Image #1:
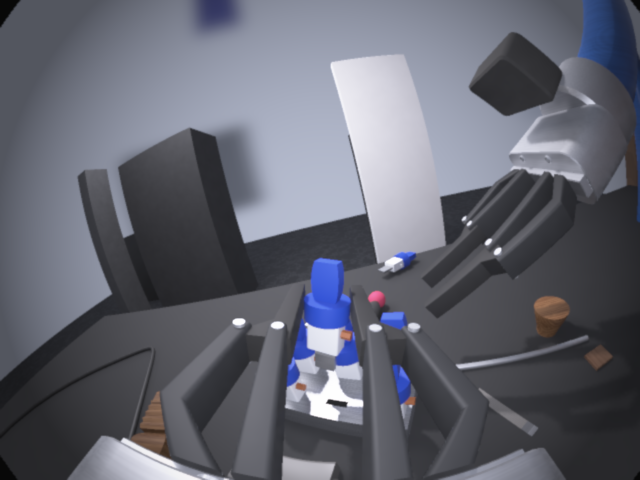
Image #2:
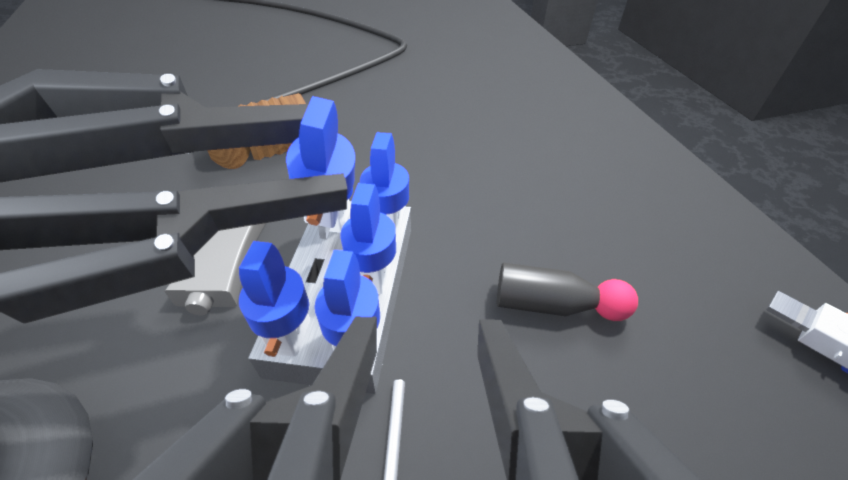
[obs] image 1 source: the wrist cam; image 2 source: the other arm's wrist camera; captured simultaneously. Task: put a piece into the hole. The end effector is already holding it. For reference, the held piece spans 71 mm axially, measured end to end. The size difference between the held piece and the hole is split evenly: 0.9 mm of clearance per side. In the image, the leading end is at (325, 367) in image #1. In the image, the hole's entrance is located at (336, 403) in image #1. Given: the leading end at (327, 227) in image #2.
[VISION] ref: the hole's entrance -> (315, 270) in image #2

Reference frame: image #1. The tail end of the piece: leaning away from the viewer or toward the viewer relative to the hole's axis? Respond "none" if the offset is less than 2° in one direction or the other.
none
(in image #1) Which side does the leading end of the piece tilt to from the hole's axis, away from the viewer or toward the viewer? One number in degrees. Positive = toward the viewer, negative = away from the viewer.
+1
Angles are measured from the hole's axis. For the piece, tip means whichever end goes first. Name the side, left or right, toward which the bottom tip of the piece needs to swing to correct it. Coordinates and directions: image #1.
right
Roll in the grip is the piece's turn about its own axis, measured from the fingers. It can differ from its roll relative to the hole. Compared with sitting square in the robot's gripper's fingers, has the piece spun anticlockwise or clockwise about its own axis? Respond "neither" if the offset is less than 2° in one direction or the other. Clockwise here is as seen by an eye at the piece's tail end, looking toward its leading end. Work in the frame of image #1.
clockwise
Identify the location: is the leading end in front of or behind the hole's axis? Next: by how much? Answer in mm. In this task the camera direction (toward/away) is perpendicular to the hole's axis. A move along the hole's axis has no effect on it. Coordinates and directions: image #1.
behind, 10.3 mm
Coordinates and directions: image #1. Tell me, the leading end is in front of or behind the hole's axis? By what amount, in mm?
behind, 10.3 mm
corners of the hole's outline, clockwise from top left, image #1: (328, 398), (348, 401), (346, 407), (325, 403)
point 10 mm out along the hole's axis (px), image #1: (333, 394)
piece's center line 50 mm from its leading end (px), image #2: (321, 156)
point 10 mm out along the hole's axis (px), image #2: (311, 257)
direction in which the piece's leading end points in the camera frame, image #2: [-0.15, 0.48, 0.86]
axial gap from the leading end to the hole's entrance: 26.5 mm
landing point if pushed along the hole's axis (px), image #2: (335, 264)
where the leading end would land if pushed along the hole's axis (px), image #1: (334, 392)
